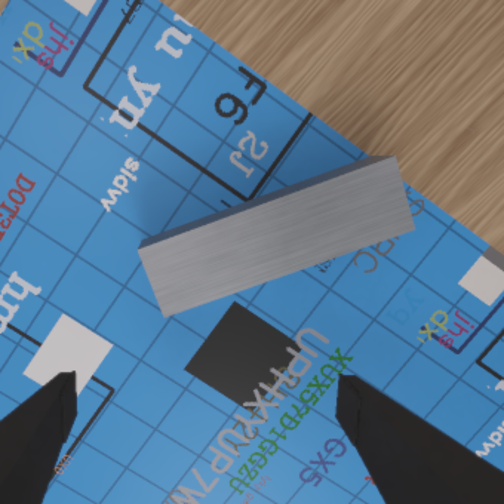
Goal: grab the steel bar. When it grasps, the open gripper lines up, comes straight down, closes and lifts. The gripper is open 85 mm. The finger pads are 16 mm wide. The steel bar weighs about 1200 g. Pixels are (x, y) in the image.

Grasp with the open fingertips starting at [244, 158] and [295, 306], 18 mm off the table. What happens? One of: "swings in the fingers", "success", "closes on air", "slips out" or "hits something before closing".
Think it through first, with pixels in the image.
Way in: clear.
The fingers overlap it by 12 mm from their tips.
Width at the pads: 39 mm
Once gripped, the pads press on it head-on.
Weight: about 1200 g
Center of mass: [269, 235], 1 mm horizontally from the middle of where it's gripped
The pads can hold that.
Answer: success
